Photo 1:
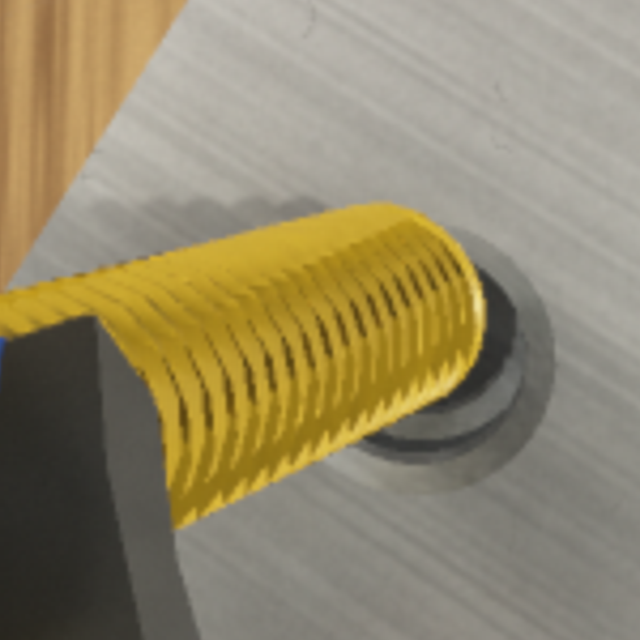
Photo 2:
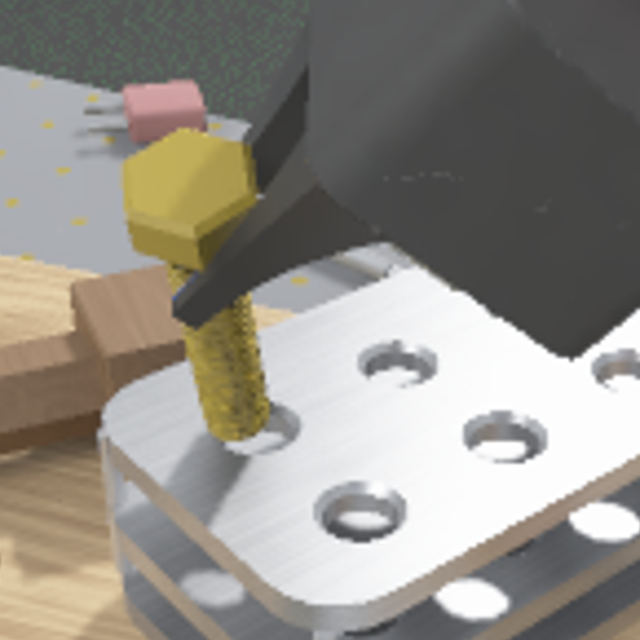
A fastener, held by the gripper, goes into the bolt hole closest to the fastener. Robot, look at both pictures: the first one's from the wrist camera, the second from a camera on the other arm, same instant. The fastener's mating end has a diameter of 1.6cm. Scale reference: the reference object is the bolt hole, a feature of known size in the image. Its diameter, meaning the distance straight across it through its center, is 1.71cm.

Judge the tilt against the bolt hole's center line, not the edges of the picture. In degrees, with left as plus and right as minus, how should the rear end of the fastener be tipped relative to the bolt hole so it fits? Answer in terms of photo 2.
-4°
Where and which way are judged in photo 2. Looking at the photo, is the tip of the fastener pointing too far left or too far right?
It's pointing too far right.
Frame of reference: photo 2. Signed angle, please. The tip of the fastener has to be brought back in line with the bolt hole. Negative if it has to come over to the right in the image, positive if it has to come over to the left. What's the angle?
4°
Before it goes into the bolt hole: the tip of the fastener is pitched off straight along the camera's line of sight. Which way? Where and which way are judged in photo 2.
Away from the lens
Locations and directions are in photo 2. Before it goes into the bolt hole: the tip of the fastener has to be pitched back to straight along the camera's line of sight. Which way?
Toward the lens
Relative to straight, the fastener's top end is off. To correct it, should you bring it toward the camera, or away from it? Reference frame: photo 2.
away
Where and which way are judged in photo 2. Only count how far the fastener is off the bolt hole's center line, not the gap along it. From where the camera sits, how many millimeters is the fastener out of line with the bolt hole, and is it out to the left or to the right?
4 mm, to the left
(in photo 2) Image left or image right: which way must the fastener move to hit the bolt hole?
Image right
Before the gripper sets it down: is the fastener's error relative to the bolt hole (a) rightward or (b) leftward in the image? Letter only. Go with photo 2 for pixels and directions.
b
